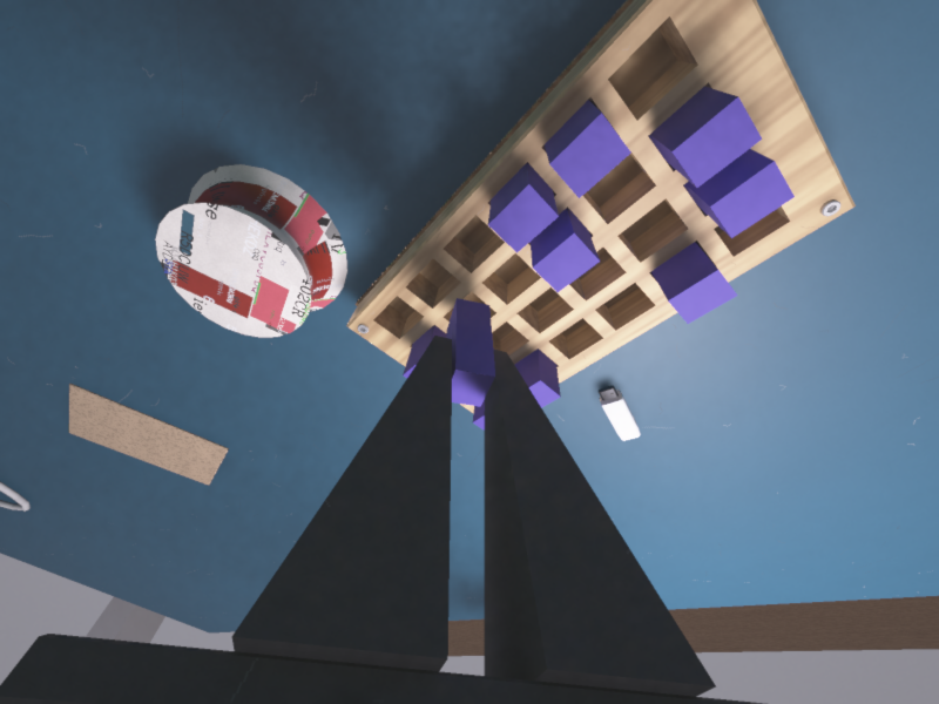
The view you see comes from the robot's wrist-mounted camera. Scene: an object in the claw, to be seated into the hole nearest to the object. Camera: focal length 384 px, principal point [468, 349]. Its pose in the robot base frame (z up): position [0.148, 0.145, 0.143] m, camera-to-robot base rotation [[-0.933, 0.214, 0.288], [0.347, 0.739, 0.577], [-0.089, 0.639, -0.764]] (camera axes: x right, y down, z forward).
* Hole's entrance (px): [469, 315]
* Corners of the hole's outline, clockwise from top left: [442, 317], [471, 291], [497, 313], [467, 336]

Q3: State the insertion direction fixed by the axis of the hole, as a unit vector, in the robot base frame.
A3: [0.00, 0.00, -1.00]

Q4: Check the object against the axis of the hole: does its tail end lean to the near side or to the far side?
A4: Far side

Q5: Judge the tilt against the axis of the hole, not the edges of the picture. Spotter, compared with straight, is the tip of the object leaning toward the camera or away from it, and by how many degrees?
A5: Toward the camera, 5°

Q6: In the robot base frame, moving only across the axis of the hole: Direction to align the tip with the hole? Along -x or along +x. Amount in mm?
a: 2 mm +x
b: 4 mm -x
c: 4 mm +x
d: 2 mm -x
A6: a
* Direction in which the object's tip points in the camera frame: [-0.01, -0.71, 0.70]

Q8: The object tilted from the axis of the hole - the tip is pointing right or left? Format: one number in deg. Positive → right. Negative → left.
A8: -7

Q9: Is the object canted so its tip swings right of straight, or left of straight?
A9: Left

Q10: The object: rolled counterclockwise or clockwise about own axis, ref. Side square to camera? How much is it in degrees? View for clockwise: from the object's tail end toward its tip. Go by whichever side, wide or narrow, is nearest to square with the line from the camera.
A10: Clockwise, 16°
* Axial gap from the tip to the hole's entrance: 9 mm
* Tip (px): [467, 317]

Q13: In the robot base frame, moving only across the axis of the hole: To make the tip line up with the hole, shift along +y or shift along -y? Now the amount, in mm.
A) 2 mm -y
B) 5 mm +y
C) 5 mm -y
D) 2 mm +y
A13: B
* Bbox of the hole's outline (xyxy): [442, 291, 497, 336]

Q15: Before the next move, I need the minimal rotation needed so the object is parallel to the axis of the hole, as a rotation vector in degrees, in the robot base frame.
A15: [7, 4, 0]
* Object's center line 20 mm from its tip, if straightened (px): [461, 353]

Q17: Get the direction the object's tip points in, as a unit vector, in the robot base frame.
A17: [0.06, -0.12, -0.99]

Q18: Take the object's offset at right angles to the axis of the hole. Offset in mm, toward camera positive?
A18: 5 mm

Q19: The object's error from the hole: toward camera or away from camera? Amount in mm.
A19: Toward camera, 5 mm.

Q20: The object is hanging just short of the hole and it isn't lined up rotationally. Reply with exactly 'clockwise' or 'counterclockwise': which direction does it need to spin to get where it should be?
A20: clockwise
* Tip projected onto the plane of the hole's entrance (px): [469, 304]
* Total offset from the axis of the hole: 5 mm
